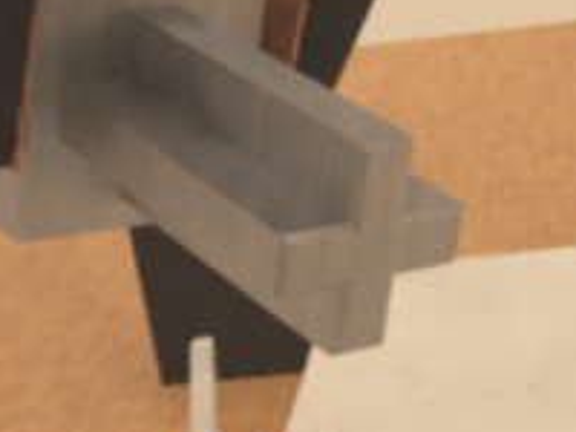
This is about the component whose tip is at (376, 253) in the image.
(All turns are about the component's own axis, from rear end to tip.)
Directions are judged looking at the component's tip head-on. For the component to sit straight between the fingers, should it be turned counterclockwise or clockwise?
Clockwise

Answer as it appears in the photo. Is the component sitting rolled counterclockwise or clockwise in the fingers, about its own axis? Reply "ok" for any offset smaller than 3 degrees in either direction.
Counterclockwise

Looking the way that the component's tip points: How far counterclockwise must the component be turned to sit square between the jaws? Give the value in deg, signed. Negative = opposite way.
7
